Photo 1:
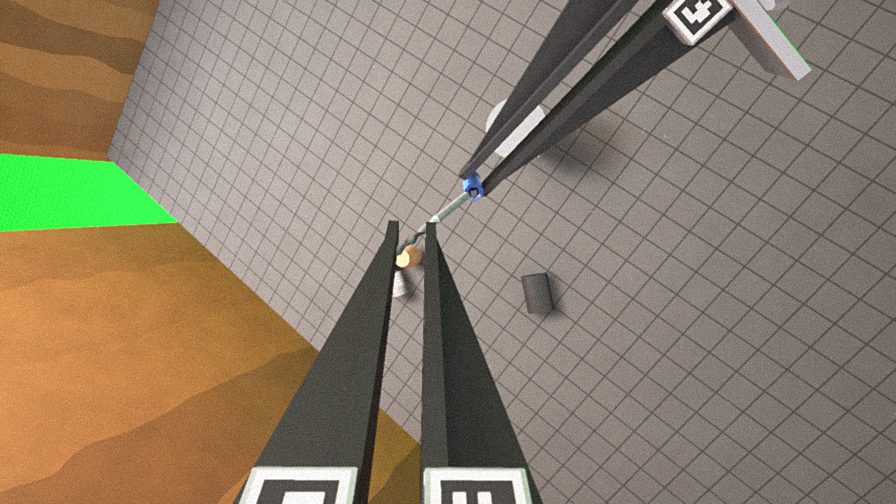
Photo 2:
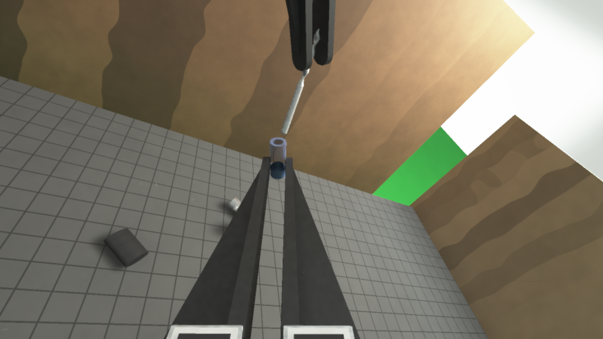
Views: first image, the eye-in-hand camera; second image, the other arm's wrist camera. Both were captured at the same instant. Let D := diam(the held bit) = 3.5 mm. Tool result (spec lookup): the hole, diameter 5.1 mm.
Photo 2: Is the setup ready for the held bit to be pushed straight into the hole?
Not yet. Tilt the held bit's tail end 18.6 degrees to the left and 25.7 degrees nearer to the camera, pivoting on its leading end. Shift the held bit 3 mm to the left and 2 mm nearer to the camera. Then slide it straight in.
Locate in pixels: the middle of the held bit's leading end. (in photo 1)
[466, 195]
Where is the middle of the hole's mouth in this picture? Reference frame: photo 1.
[473, 192]
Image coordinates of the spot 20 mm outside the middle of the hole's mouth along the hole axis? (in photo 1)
[476, 207]
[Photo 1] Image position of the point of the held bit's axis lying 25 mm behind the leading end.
[437, 218]
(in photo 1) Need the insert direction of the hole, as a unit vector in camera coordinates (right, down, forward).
[0.00, -0.41, 0.91]
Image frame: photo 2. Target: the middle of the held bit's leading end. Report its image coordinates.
[283, 133]
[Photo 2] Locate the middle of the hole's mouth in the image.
[278, 141]
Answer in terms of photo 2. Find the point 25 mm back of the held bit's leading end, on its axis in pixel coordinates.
[299, 88]
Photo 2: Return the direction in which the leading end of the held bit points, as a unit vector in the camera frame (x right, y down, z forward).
[-0.34, 0.92, 0.17]
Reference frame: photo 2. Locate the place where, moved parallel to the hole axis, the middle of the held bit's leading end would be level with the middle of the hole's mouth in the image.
[283, 139]
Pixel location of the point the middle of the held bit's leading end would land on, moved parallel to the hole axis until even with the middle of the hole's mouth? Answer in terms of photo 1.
[466, 192]
